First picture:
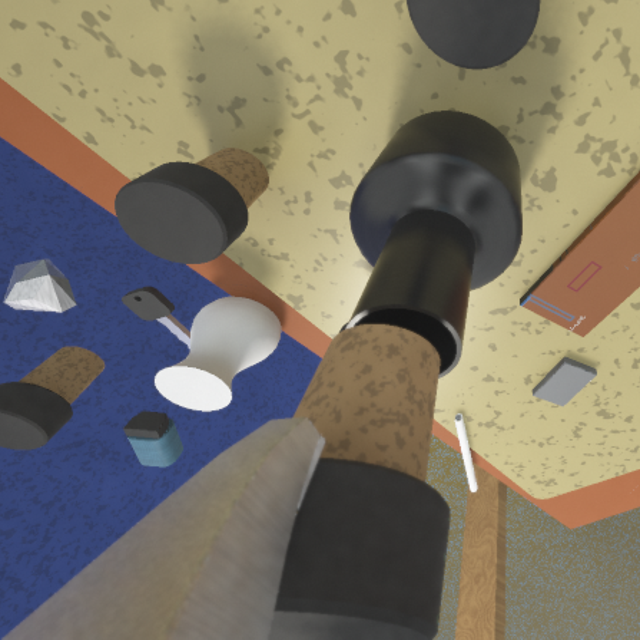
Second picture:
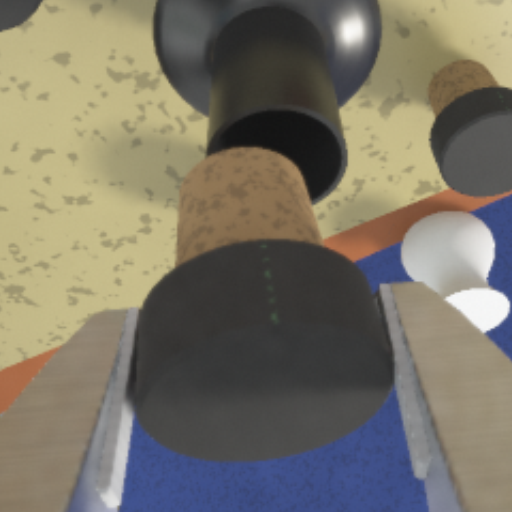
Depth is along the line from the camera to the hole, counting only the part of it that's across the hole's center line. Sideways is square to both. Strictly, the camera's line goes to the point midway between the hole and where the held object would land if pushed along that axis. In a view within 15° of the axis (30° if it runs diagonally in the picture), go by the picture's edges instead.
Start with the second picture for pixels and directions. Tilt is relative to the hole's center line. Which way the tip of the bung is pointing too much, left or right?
It points too much to the left.
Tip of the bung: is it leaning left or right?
Left.
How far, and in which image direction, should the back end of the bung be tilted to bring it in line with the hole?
5° to the left
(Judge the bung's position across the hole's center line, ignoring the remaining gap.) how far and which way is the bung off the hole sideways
7 mm left
